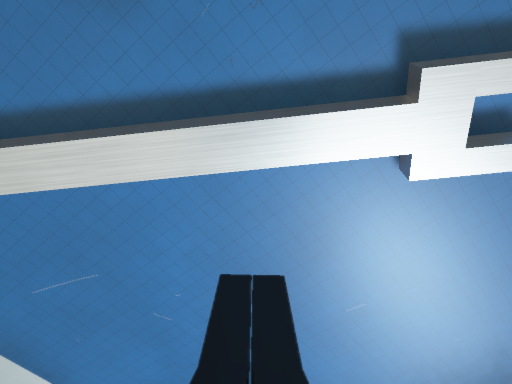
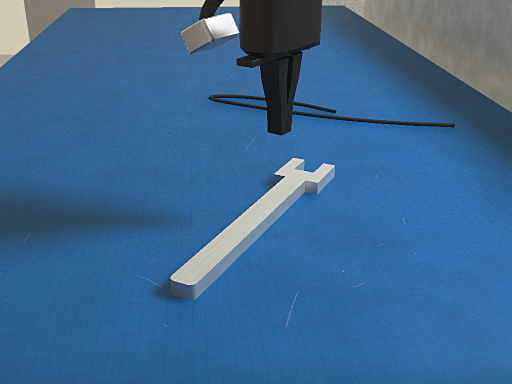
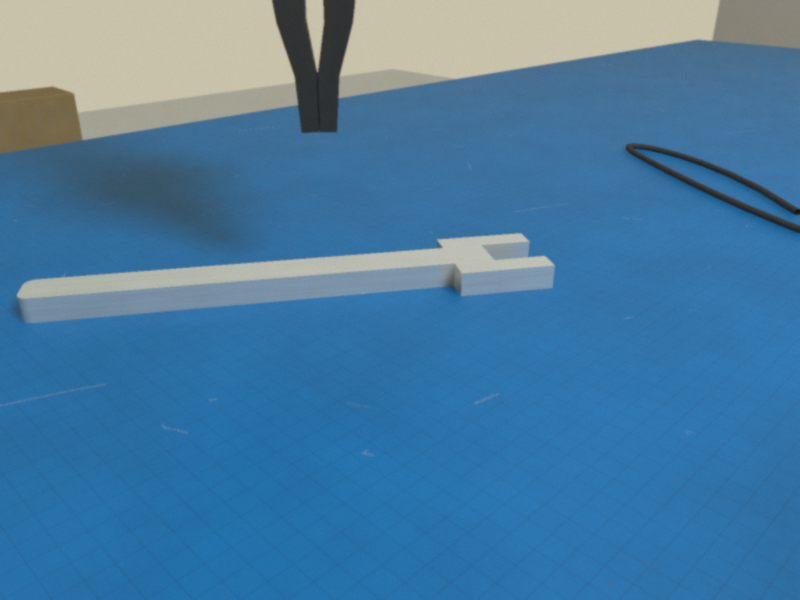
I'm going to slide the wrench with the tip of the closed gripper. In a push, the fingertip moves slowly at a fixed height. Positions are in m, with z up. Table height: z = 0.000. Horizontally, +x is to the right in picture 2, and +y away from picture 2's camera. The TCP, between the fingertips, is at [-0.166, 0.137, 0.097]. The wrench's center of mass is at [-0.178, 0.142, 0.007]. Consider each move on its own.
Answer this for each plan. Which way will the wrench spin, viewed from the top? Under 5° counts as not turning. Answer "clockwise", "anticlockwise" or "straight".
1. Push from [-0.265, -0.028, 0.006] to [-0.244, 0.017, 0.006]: straight
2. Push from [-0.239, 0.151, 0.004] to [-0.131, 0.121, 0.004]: anticlockwise
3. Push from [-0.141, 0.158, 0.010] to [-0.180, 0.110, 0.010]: straight
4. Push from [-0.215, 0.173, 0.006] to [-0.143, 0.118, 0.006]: clockwise
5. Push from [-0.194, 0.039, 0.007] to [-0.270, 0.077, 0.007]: clockwise
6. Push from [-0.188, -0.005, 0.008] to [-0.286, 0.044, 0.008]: clockwise
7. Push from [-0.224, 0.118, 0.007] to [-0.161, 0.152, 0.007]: straight
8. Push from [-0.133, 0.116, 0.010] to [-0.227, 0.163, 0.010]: clockwise
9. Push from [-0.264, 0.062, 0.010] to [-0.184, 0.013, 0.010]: anticlockwise
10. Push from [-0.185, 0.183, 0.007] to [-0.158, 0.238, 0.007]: straight
